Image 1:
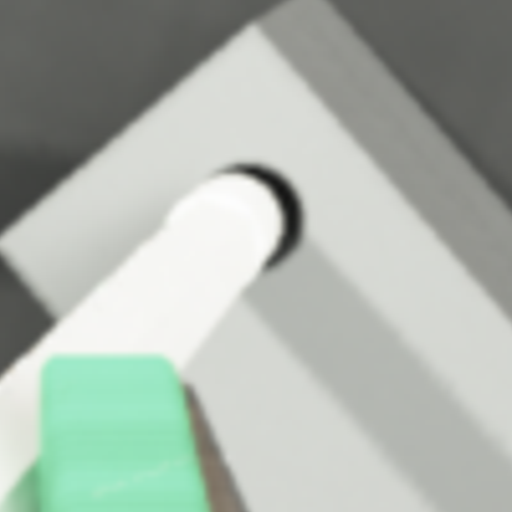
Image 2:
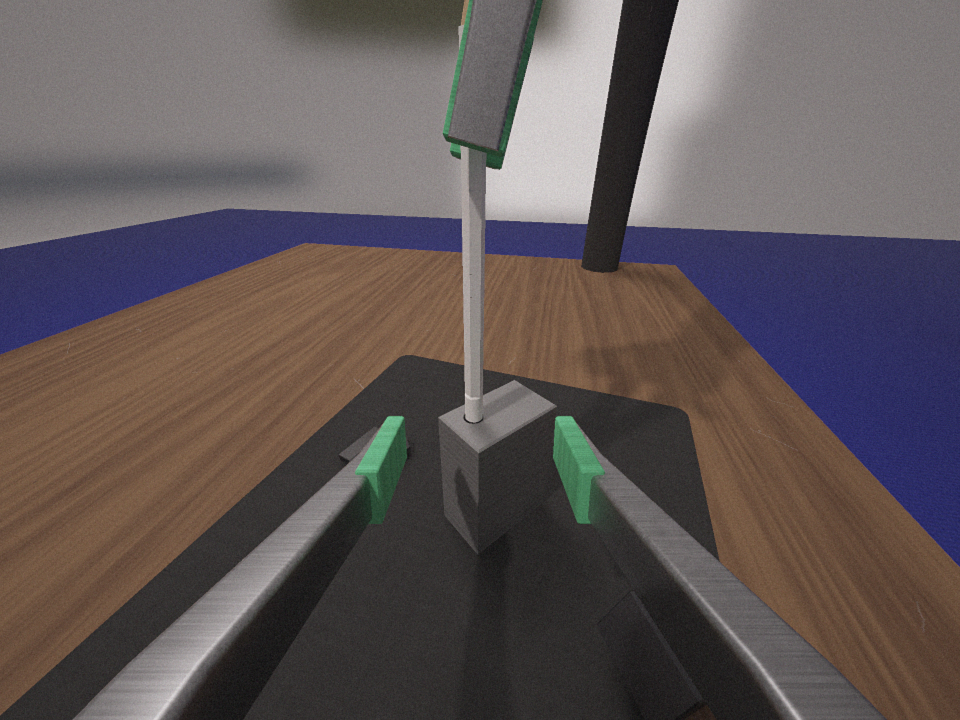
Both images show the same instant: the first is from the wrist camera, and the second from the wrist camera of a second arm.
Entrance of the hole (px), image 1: (249, 218)
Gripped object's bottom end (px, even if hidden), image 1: (233, 221)
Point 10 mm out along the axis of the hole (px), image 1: (236, 235)
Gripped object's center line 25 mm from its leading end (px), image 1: (191, 268)
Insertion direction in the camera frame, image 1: [0.22, -0.02, 0.98]
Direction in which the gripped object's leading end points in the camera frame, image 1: [0.23, -0.02, 0.97]
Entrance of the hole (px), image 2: (473, 416)
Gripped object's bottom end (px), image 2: (473, 418)
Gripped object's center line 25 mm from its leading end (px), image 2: (473, 368)
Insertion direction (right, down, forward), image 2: [-0.01, 0.86, 0.51]
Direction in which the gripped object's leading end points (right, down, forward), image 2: [-0.01, 0.85, 0.52]
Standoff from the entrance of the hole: 0 mm
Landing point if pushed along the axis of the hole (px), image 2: (473, 418)
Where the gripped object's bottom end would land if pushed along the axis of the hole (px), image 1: (233, 221)

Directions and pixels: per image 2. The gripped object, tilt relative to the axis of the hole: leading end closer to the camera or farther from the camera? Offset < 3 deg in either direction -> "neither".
neither

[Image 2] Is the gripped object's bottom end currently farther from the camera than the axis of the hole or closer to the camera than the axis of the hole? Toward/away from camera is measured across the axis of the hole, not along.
Closer

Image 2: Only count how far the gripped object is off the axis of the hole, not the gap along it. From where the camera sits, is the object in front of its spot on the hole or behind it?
in front
